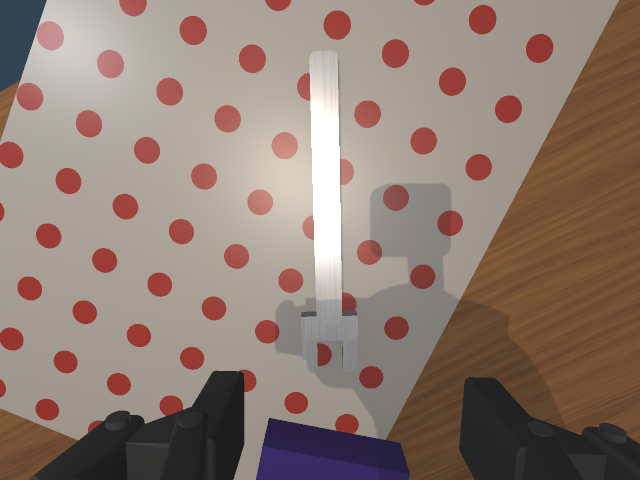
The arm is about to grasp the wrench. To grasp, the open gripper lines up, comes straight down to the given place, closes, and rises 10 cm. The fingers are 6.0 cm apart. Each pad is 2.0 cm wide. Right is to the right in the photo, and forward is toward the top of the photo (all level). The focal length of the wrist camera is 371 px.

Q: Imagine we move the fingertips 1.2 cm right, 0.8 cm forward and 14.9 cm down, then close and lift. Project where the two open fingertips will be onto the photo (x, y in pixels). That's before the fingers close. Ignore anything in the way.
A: (308, 267) and (397, 269)

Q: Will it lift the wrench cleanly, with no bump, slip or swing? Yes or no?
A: Yes
